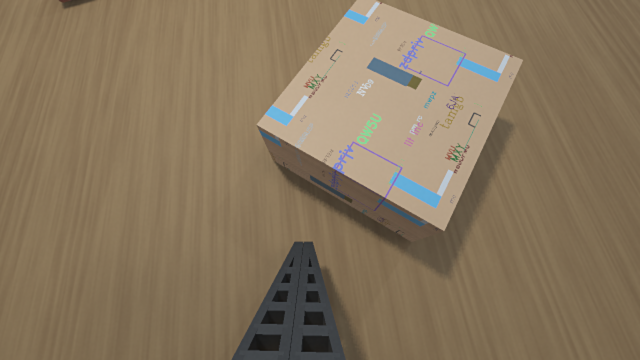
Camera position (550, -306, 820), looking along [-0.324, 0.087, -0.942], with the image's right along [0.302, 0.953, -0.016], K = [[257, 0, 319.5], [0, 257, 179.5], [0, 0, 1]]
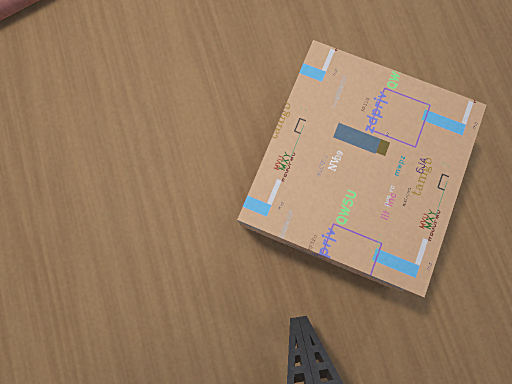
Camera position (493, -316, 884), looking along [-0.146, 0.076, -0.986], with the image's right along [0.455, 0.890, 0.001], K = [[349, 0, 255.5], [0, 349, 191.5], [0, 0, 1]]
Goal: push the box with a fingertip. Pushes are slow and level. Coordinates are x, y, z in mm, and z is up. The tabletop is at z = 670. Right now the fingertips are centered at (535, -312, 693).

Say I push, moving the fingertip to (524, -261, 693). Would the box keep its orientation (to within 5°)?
No

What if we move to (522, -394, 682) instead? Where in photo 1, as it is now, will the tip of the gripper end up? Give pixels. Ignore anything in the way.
(143, 270)

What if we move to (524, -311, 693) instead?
(298, 221)
